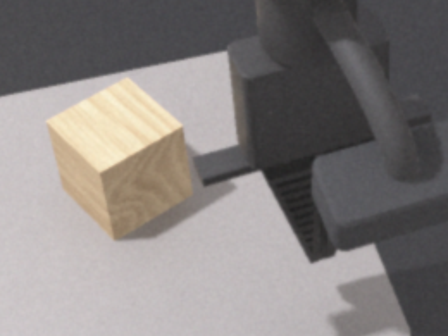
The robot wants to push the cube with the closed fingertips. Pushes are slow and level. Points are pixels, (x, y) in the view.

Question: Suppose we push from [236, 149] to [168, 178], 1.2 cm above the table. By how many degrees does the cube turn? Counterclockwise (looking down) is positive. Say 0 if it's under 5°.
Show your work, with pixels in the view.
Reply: In the view, it goes mostly left.
The center of mass is at [121, 158]. Projected to the push's height, it's at [124, 177].
The push's line passes below the center of mass.
Pushing left, below the center of mass, turns it clockwise.
Answer: -25
